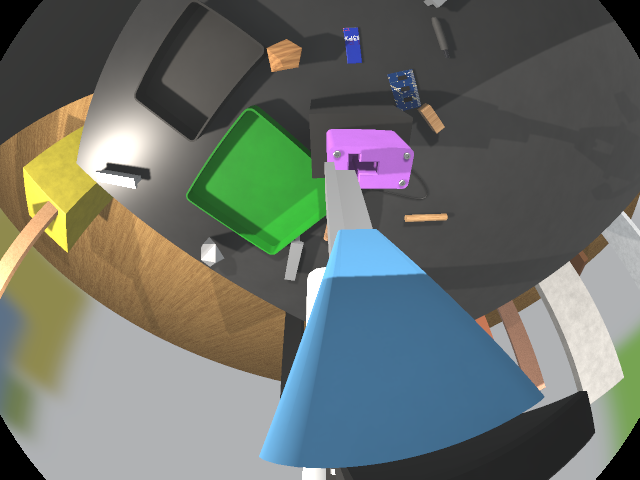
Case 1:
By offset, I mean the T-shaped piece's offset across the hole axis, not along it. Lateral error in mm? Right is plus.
-17 mm
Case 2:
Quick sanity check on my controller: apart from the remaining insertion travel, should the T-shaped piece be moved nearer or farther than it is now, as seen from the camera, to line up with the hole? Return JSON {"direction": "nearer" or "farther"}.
{"direction": "farther"}
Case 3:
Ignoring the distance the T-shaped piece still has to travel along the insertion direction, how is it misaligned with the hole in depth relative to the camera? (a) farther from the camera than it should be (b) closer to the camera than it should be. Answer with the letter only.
b
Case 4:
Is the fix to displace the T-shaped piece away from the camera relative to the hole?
Yes
